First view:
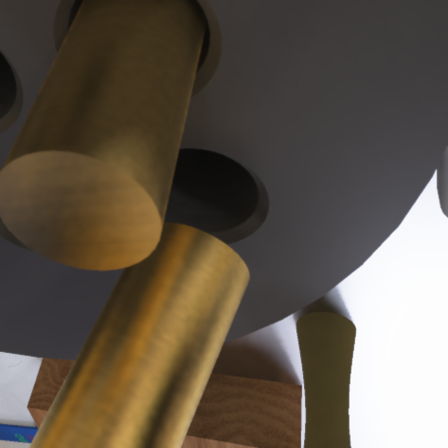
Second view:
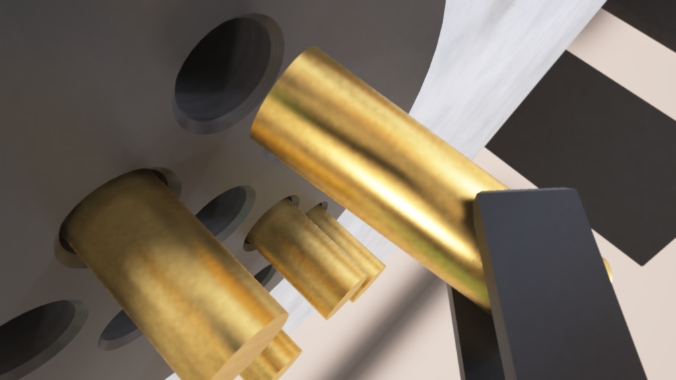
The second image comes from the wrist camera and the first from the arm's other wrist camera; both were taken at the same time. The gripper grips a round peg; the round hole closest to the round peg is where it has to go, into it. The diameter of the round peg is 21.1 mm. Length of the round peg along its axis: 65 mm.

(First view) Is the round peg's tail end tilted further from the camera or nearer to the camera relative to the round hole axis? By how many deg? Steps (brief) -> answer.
If it were straight, the round peg would be seen about 52° from end-on
It's seen about 62° from end-on
Its tail end leans 62 - 52 = 10° further from the camera, so its tip points nearer to the camera
So: further, 10°
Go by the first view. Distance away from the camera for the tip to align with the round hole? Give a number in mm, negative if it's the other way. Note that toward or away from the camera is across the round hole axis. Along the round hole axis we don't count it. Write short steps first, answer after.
The first view: tip at (193, 258), round hole at (195, 200)
The second view: tip at (284, 94), round hole at (232, 78)
Let g be the gap along the axis, d the offset away from the first view's camera, and s the offset to the right in the first view
s ≈ 1.6 mm
In the first view it looks 10.7 mm out along the axis: 0.73 g + 0.68 d - 0.01 s = 10.7
In the second view it looks -4.2 mm across the axis (down is positive): -0.96 d - 0.29 s = -4.2
Solving: g = 11.1 mm, d = 3.9 mm
So: -3.9
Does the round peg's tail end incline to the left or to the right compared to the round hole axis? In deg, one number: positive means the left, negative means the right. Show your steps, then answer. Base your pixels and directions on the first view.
Tip at (193, 258)
30 mm back along its center line: (125, 404)
If it were straight, that would be at (169, 409)
The difference has a component of 44.9 px to the left
At about 6.39 px/mm, that's 44.9 / 6.39 = 7.0 mm
Its tail end leans asin(7.0 / 30) = 13° that way, so its tip points to the right
So: 13
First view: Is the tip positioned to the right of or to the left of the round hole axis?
right
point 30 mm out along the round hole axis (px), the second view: (343, 175)
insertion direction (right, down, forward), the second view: [-0.72, -0.64, 0.27]
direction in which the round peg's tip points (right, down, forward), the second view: [-0.81, -0.59, 0.00]
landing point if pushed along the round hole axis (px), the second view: (245, 61)
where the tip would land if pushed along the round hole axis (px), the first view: (201, 214)
